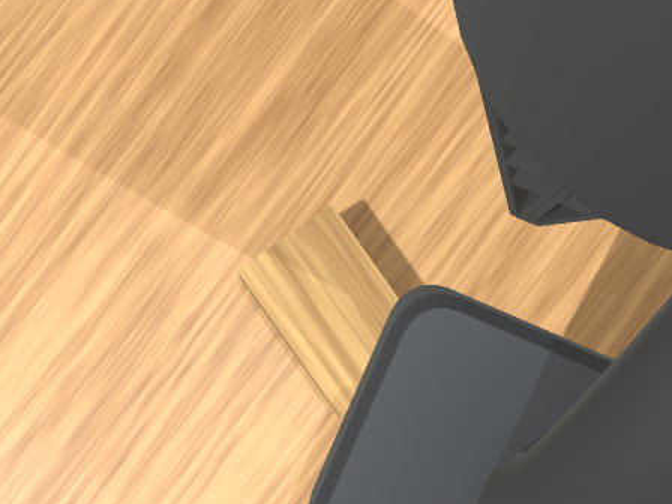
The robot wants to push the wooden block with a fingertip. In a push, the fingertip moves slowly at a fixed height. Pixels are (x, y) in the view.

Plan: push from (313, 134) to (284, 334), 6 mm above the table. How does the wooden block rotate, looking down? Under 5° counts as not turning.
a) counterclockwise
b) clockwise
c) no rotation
a

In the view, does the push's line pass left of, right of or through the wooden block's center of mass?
Left of it

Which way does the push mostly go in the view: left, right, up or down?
down
